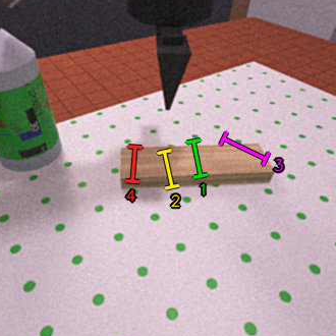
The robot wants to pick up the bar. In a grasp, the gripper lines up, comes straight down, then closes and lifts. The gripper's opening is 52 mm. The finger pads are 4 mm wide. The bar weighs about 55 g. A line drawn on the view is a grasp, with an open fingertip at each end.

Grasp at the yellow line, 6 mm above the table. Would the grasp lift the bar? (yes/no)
yes
